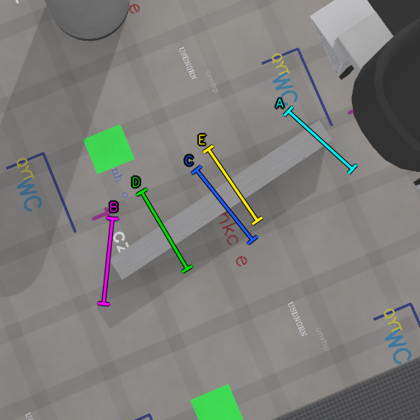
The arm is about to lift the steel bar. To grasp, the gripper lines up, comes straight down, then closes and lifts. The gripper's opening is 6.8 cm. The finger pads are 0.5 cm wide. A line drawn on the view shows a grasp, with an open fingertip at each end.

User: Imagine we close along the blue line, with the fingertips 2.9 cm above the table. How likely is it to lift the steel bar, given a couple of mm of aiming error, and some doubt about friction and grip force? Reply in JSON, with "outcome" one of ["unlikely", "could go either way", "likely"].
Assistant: {"outcome": "unlikely"}
